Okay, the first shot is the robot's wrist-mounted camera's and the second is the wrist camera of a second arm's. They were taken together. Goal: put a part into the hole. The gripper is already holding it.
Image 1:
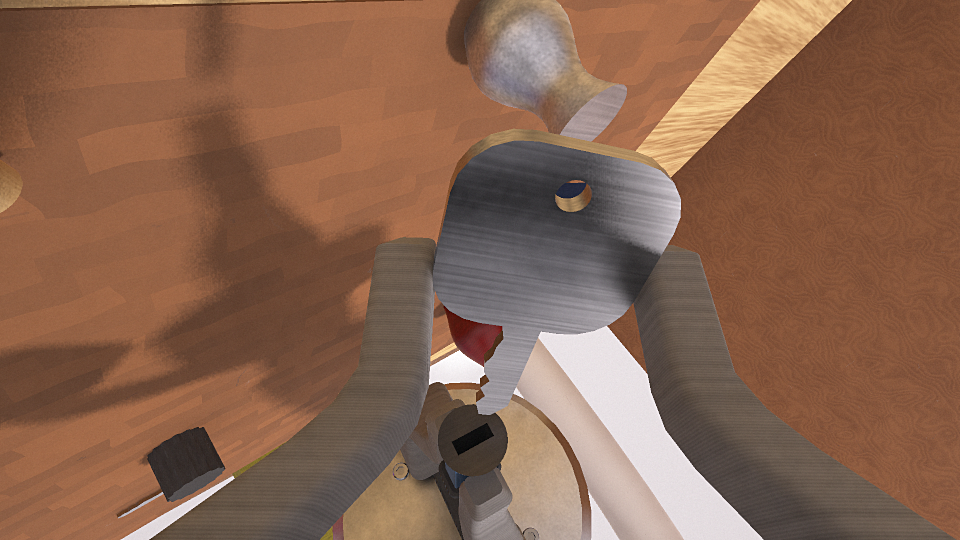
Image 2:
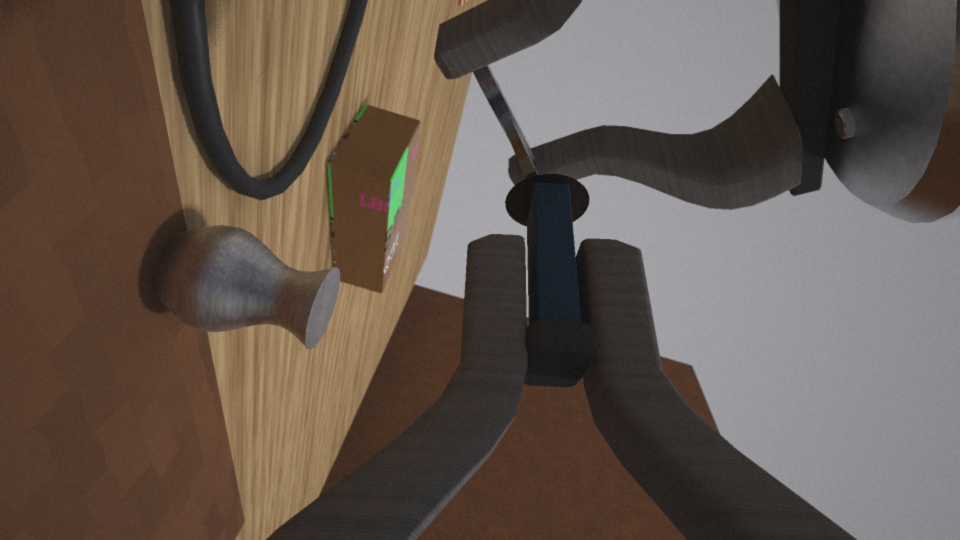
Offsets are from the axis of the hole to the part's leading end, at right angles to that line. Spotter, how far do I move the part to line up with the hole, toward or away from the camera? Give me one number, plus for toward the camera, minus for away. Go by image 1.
+2.9 mm

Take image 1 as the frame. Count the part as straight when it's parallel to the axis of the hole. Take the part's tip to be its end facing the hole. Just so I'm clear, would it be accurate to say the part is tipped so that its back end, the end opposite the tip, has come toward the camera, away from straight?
No

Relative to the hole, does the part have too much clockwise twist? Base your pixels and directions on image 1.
Yes.

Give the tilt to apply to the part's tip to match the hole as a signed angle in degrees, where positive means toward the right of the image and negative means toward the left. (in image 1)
+8.7°

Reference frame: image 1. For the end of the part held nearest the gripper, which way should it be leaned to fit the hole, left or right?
left

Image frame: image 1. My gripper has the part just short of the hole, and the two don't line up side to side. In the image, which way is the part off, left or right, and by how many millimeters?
Right, 1.3 mm
